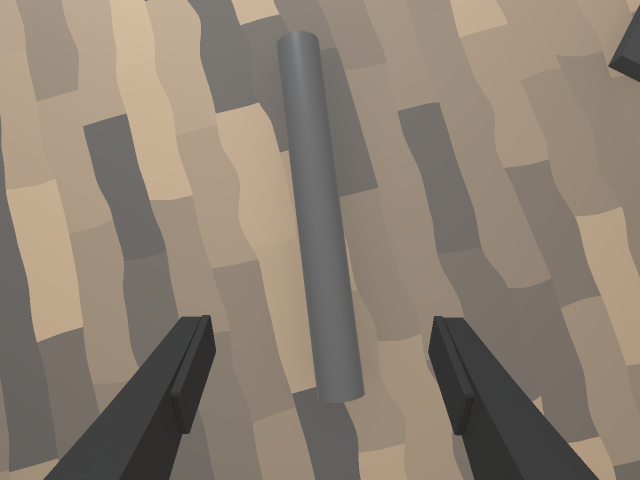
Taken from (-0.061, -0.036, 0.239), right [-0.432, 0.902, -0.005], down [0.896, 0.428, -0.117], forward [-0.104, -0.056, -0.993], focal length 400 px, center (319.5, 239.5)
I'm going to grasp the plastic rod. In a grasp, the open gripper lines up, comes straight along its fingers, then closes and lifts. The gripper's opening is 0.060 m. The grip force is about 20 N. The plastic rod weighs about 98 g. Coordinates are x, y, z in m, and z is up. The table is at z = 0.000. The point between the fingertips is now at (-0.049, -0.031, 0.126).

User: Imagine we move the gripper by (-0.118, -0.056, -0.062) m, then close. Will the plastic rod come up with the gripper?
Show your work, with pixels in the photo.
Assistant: Open fingertips: (259, 34) and (387, 34)
Their height above the table: 0.064 m
Way in: clear.
Between the pads: nothing. They close 0.042 m short of it.
Answer: No.
